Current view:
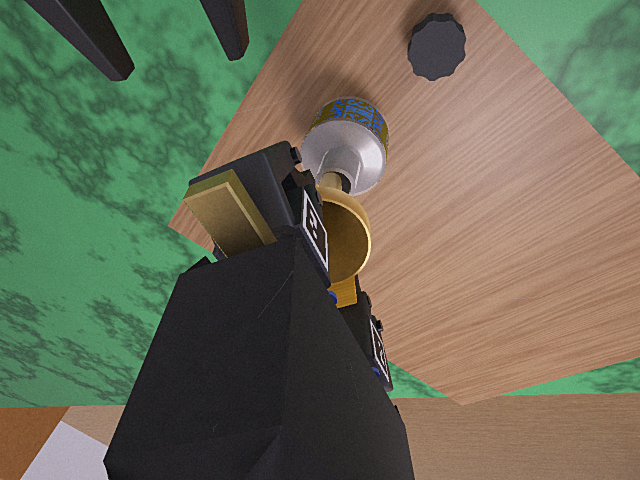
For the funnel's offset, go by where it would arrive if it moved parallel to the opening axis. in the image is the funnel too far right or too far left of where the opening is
too far left
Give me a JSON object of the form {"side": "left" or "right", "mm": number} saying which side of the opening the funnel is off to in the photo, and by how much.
{"side": "left", "mm": 2.2}
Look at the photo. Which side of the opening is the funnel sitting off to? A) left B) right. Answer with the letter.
A
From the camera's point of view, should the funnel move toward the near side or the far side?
Toward the far side.
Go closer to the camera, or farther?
Farther.
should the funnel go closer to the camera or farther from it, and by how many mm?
farther from the camera, 2.0 mm
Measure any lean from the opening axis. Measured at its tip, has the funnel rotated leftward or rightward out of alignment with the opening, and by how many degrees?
Leftward, 3°
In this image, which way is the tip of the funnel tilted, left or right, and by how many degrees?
Left, 3 degrees
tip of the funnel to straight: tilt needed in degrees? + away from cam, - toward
-13°
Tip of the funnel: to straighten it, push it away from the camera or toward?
Toward
